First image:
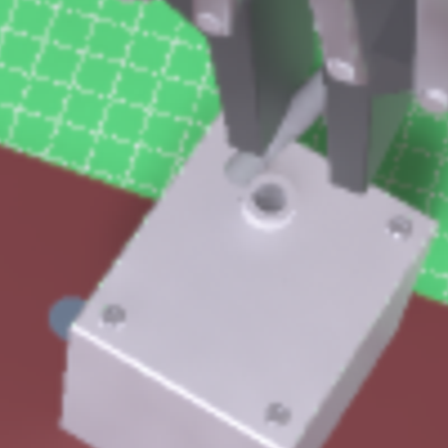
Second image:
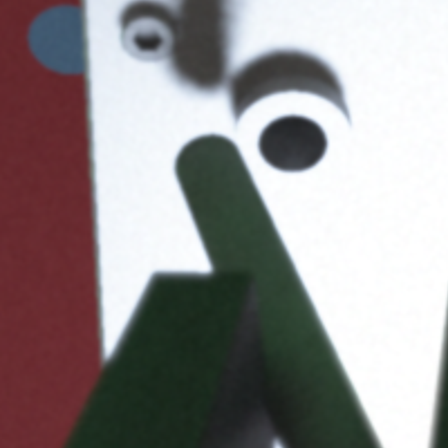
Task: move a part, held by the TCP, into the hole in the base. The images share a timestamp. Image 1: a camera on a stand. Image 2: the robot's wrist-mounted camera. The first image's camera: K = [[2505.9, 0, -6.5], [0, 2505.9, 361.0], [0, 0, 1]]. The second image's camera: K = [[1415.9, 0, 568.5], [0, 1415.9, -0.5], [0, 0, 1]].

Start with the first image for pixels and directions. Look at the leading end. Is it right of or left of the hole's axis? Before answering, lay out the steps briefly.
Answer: Leading end at (239, 171), hole at (270, 197)
Gap along the axis ≈ 3.1 mm
Pushed straight in, it lands at (237, 179)
Its miss has a component of 35.9 px left
Scale that way ≈ 5.45 px/mm
Offset = 35.9 / 5.45 = 6.6 mm
Answer: Left
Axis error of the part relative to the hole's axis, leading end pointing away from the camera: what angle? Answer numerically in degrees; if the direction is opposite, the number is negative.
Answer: 0
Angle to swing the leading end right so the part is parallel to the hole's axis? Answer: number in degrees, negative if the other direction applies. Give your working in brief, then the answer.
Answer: Leading end at (239, 171)
30 mm back along its center line: (302, 108)
If it were straight, that would be at (256, 93)
The difference has a component of 48.4 px right
At about 5.82 px/mm, that's 48.4 / 5.82 = 8.3 mm
Its back end leans asin(8.3 / 30) = 16° that way, so its leading end points left
Answer: 16
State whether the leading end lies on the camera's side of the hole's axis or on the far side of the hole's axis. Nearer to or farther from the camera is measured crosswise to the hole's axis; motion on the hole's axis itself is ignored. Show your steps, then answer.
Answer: The first image: leading end at (239, 171), hole at (270, 197)
The second image: leading end at (208, 163), hole at (293, 144)
Let g be the gap along the axis, d the offset away from the first image's camera, and s the offset to the right in the first image
s ≈ -6.6 mm
In the first image it looks 3.3 mm out along the axis: 0.45 g + 0.89 d + 0.01 s = 3.3
In the second image it looks 1.8 mm out along the axis: 0.53 g - 0.8 d - 0.29 s = 1.8
Solving: g = 3.1 mm, d = 2.2 mm
Answer: Far side
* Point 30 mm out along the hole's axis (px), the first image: (289, 121)
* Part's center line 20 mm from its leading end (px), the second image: (262, 288)
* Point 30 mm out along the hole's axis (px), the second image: (282, 377)
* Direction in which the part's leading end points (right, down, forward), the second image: [-0.41, -0.35, 0.84]
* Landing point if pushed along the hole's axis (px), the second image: (210, 144)
